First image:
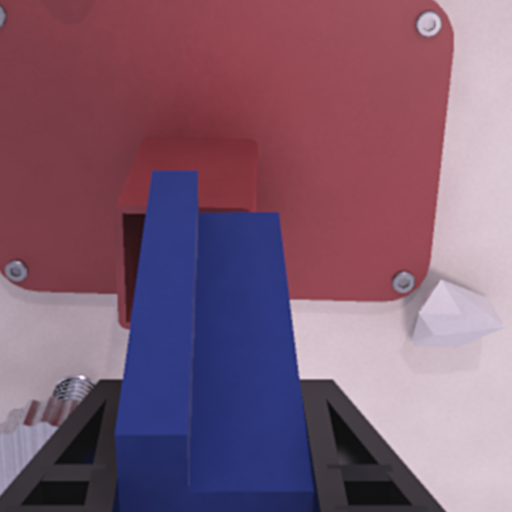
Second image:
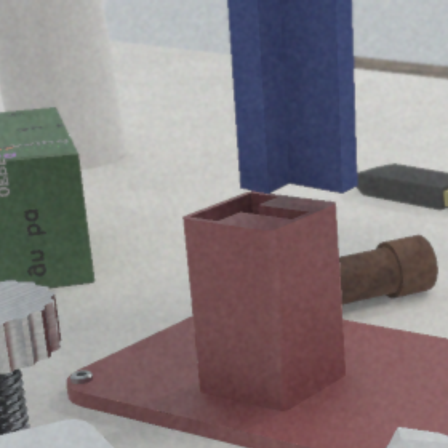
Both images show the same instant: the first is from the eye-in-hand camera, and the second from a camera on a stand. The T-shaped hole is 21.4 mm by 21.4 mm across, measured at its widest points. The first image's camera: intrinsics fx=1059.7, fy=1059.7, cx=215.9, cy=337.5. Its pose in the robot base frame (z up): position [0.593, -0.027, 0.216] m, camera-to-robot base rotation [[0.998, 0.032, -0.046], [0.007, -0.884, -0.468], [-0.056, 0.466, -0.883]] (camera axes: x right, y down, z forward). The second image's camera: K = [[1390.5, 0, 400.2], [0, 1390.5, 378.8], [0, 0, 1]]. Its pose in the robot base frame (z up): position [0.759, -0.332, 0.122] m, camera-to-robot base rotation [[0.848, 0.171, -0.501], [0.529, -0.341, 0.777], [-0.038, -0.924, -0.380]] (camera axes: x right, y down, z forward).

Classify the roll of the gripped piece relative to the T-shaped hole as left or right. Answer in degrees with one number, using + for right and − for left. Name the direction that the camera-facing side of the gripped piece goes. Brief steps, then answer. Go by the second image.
Across its tip, its midline runs from [269, 175] to [350, 189]
Matched to the T-shaped hole, that would run from [269, 174] to [349, 190]
So it's rolled about 1° right
Final answer: +1

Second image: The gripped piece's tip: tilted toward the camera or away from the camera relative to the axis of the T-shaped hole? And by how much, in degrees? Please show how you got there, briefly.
If it were straight, the gripped piece would be seen about 76° from end-on
It's seen about 72° from end-on
Its tail end leans 76 - 72 = 4° toward the camera, so its tip points away from the camera
Final answer: Away, 4°

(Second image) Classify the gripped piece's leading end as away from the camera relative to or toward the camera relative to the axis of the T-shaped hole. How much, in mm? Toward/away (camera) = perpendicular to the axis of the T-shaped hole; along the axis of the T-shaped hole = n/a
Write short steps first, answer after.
The second image: tip at [309, 182], T-shaped hole at [260, 210]
The first image: tip at [216, 228], T-shaped hole at [183, 270]
Let g be the gap along the axis, d the offset away from the second image's camera, and s the offset to the right in the second image
s ≈ 10.9 mm
In the second image it looks 5.2 mm out along the axis: 0.97 g + 0.26 d = 5.2
In the first image it looks 4.0 mm across the axis (right is positive): -0.75 d + 0.67 s = 4.0
Solving: g = 4.2 mm, d = 4.4 mm
Final answer: Away, 4.4 mm
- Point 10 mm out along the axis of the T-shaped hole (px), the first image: [178, 295]
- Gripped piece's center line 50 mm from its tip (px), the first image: [216, 389]
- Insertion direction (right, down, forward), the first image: [0.06, -0.47, 0.88]
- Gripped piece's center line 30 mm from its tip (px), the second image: [302, 42]
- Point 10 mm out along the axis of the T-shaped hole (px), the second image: [256, 163]
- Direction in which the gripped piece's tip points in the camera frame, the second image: [0.01, 0.90, 0.44]
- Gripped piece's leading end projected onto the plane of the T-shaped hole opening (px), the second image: [310, 201]
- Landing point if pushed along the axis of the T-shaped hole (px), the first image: [217, 219]
